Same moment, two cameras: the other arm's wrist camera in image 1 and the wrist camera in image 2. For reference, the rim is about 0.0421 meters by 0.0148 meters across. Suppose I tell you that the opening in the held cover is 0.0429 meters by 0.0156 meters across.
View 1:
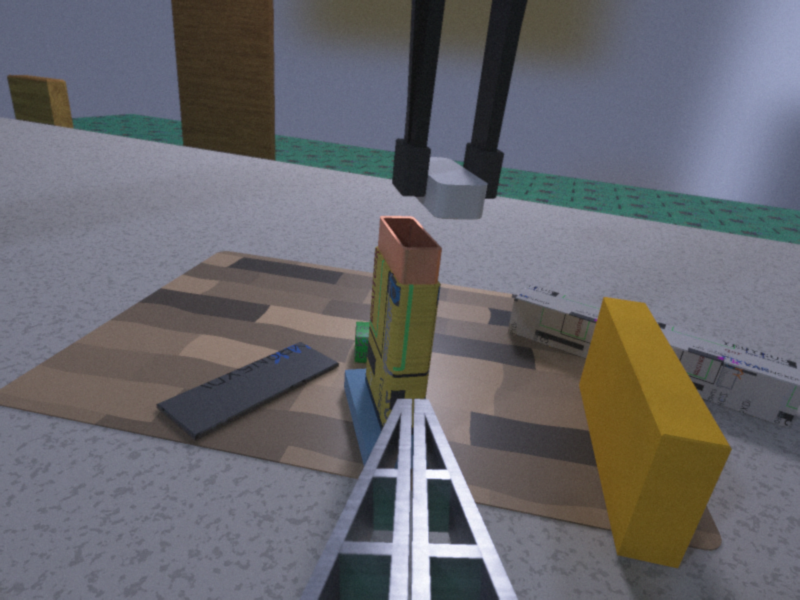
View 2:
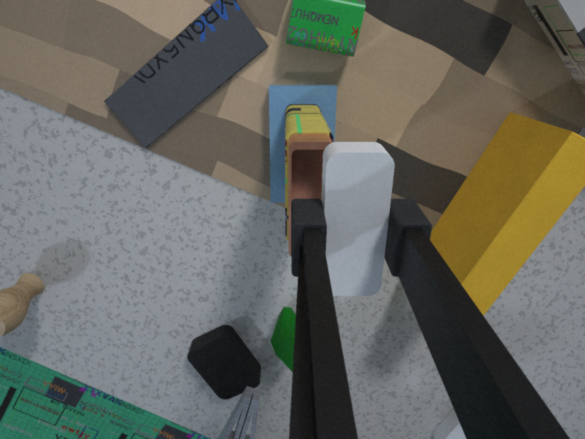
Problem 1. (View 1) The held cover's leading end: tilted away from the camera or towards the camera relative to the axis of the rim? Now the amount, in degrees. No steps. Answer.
1° away
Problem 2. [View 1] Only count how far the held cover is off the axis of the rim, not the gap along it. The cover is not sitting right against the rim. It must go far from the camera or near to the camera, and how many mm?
Near to the camera, by 5 mm.
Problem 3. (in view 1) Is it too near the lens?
No
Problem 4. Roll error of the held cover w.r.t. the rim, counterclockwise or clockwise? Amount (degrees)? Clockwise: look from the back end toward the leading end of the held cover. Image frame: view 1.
0°
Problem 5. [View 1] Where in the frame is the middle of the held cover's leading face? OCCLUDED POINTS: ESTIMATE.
[440, 201]
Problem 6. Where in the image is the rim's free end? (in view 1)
[408, 231]
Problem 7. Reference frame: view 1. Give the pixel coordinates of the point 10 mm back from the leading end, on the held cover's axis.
[444, 175]
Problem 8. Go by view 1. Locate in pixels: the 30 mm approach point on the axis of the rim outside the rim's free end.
[416, 152]
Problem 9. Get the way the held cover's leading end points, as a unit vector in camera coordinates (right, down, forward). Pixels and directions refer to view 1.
[-0.09, 0.89, 0.44]
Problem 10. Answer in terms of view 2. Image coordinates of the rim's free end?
[310, 202]
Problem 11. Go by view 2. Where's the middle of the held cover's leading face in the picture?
[349, 213]
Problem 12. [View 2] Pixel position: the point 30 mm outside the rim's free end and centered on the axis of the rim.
[315, 241]
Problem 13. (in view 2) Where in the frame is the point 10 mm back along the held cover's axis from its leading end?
[354, 226]
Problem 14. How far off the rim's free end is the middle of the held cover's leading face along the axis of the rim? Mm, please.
12 mm
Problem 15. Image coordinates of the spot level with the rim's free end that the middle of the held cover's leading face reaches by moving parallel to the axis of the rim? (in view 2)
[345, 200]
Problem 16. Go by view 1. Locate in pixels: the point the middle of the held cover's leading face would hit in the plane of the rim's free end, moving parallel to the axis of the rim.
[437, 231]
